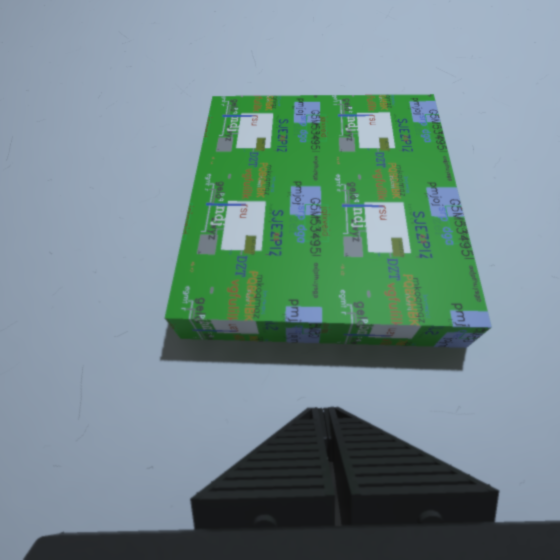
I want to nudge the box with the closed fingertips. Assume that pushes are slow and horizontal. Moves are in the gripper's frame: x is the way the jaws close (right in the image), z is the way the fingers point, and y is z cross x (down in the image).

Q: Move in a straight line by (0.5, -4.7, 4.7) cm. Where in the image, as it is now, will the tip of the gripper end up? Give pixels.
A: (321, 258)

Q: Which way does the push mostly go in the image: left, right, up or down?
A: up

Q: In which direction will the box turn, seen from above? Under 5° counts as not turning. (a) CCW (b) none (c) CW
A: b
